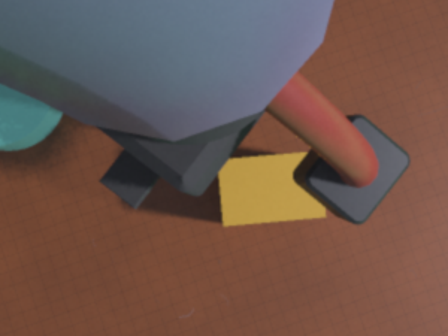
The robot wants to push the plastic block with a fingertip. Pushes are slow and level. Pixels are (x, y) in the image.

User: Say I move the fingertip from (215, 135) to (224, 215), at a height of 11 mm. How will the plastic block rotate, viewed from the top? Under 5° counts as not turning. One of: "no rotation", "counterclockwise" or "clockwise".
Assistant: counterclockwise
